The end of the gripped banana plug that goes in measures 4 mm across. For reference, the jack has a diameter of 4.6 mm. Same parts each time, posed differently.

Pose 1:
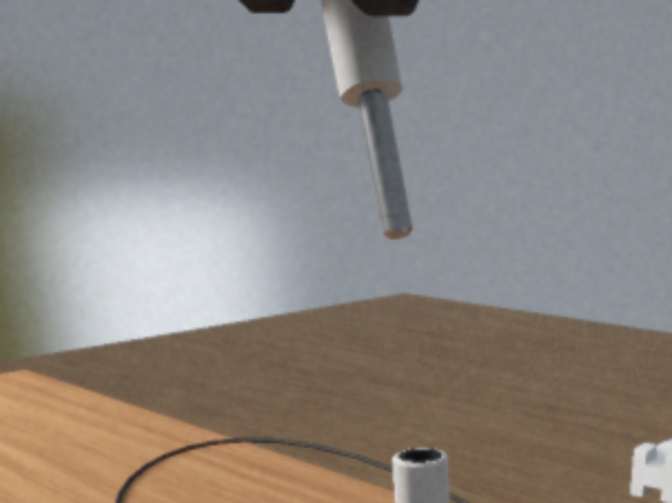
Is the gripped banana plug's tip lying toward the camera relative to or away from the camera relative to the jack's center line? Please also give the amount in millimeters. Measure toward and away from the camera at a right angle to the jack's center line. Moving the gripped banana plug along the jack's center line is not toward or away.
Away, 6 mm

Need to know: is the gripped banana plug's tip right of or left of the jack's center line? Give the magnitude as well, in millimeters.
Left, 2 mm

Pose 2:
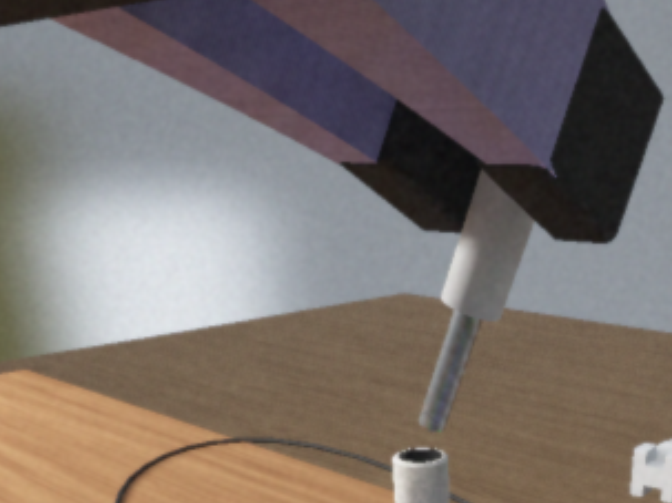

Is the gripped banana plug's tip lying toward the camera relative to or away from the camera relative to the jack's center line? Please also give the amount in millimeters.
Away, 2 mm

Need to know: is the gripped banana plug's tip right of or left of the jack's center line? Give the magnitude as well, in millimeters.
Right, 2 mm

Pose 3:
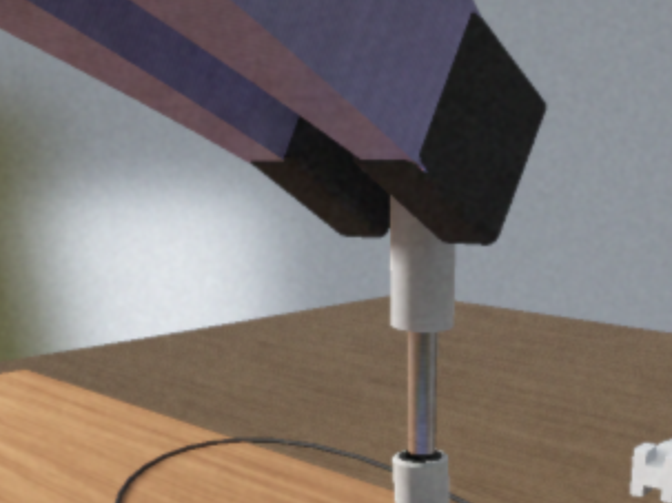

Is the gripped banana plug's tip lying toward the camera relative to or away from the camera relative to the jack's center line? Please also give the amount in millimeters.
0 mm

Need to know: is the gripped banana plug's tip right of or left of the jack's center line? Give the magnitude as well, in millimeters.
0 mm

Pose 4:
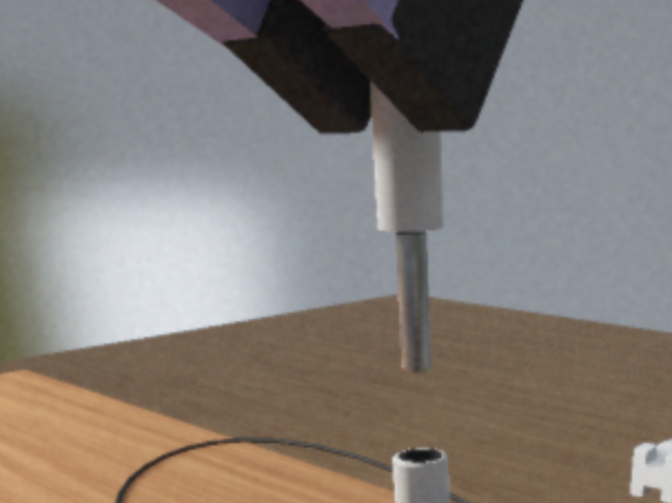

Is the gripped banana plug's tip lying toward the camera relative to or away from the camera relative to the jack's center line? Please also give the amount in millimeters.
0 mm

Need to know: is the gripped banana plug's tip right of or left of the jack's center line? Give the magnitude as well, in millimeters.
0 mm

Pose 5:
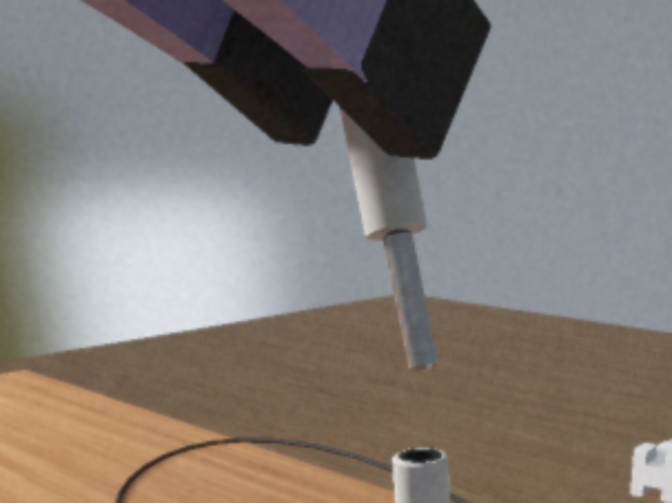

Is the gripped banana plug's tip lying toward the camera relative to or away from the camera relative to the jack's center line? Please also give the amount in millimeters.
Toward, 1 mm

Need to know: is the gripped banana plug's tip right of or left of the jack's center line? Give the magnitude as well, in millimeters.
Right, 1 mm

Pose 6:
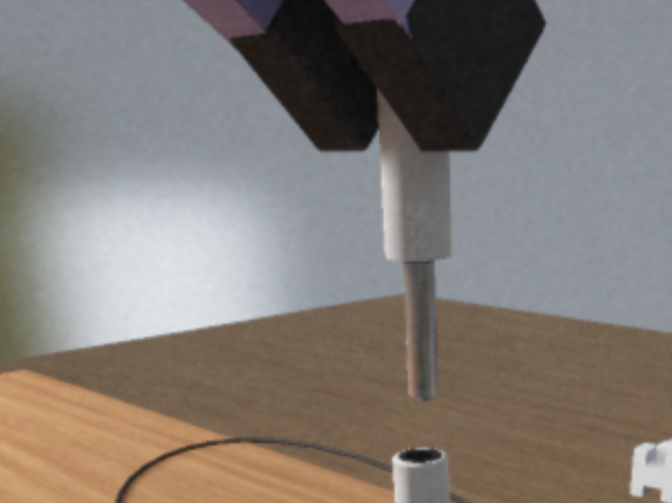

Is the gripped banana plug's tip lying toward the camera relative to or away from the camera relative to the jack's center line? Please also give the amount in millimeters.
Toward, 3 mm

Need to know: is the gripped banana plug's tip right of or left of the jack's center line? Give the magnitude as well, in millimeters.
Right, 1 mm

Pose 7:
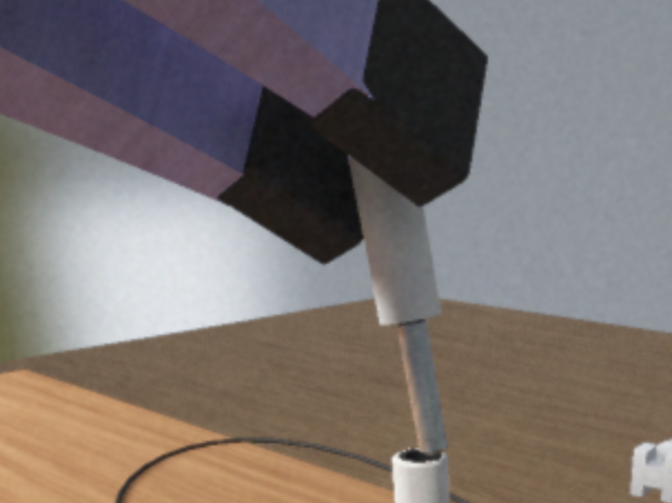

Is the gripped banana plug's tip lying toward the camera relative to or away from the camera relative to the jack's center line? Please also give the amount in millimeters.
Toward, 2 mm

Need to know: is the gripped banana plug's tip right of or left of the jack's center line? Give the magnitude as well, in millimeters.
Right, 2 mm

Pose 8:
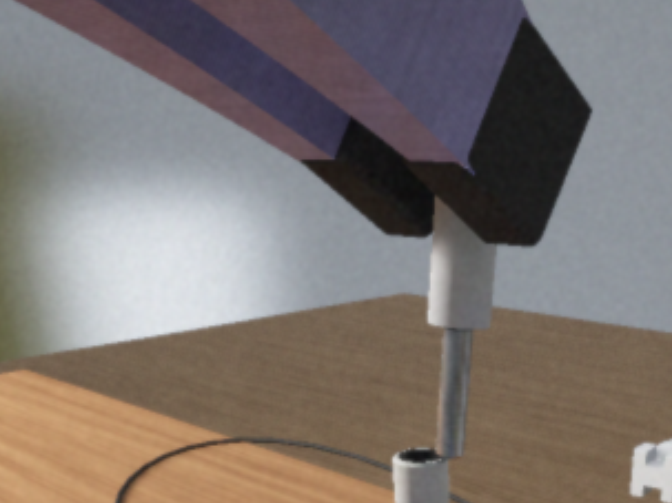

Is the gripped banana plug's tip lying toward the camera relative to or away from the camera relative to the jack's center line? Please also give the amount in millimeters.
Toward, 2 mm

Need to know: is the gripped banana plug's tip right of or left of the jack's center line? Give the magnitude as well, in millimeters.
Right, 4 mm
